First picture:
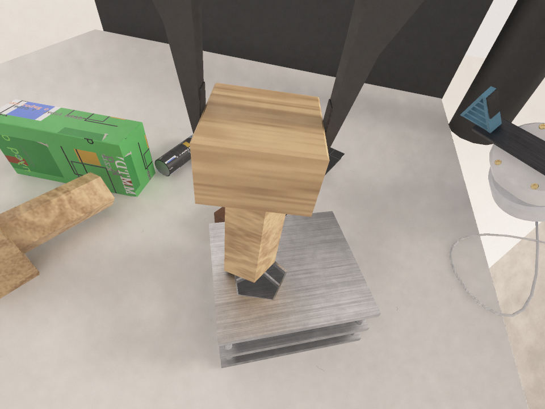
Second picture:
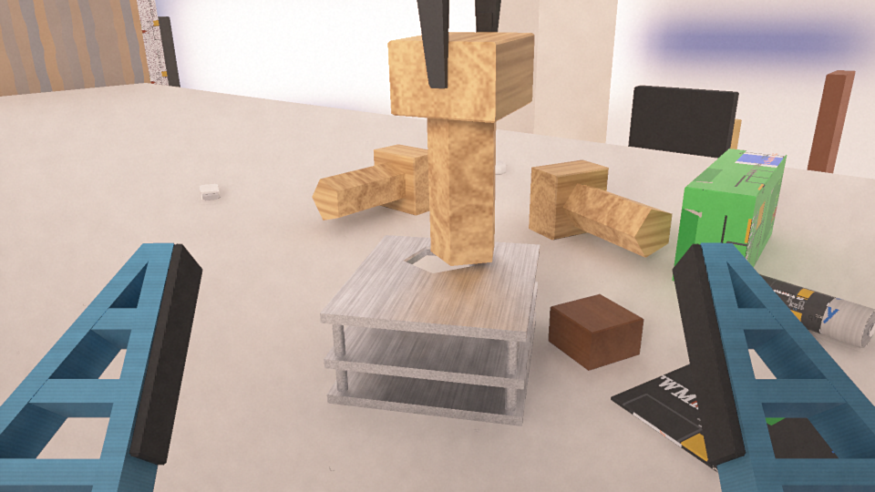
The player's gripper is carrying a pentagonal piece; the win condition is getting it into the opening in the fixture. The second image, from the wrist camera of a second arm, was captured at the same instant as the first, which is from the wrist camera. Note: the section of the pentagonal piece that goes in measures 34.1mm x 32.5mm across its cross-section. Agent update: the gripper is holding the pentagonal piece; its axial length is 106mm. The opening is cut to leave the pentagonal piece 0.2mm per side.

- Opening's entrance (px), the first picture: (258, 275)
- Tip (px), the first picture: (248, 259)
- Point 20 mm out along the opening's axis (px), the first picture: (260, 257)
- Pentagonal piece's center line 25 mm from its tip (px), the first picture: (250, 236)
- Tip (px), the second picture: (465, 252)
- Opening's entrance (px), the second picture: (440, 258)
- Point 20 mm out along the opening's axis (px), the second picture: (440, 221)
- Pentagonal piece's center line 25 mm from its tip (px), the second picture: (464, 206)
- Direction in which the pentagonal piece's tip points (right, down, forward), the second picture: [0.02, 0.92, 0.39]
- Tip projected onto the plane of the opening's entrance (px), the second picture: (465, 256)
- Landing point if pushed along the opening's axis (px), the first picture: (248, 261)

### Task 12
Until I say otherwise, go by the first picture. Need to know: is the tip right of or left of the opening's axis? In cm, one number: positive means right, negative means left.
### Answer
-0.77

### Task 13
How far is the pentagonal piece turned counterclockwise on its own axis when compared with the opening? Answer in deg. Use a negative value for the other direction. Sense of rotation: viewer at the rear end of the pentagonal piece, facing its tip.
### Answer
-14

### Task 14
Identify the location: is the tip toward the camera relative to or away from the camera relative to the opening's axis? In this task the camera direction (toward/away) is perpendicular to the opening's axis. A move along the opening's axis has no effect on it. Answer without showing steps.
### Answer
Away

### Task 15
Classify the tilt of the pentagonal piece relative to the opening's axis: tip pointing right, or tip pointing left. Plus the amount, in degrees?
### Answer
2° left

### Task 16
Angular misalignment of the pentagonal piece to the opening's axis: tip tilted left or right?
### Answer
Left

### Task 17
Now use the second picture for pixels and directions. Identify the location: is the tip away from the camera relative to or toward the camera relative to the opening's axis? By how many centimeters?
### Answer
0.30 cm away

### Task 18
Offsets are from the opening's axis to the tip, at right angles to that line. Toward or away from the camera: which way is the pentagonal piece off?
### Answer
Away from the camera

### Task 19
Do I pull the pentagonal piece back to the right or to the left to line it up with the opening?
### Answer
left
